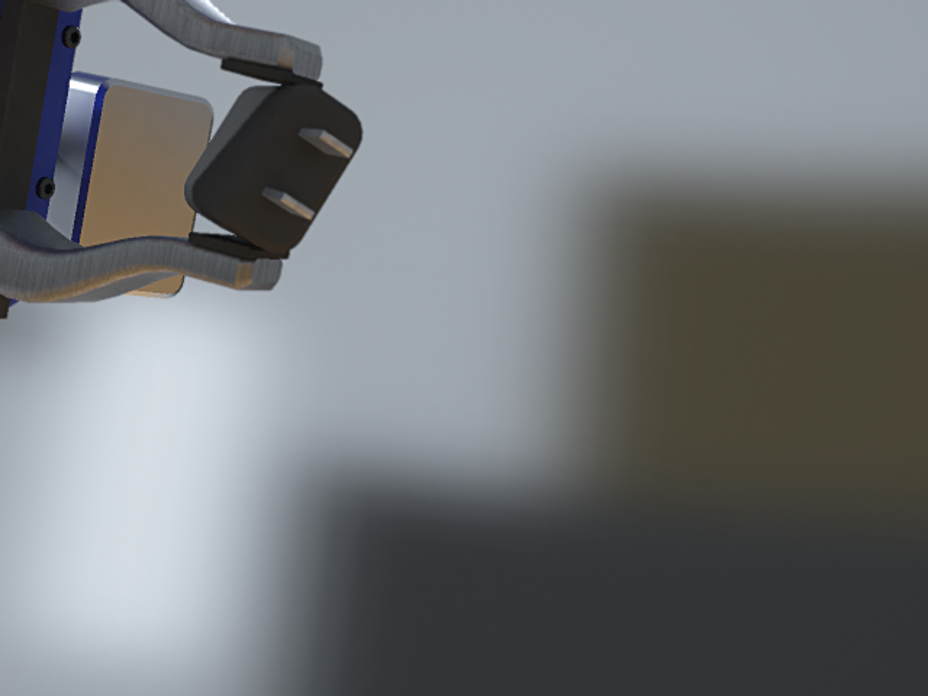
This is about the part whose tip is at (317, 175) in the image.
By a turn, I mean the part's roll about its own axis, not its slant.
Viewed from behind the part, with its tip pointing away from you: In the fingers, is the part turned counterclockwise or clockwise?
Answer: counterclockwise
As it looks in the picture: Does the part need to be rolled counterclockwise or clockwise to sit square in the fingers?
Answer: counterclockwise
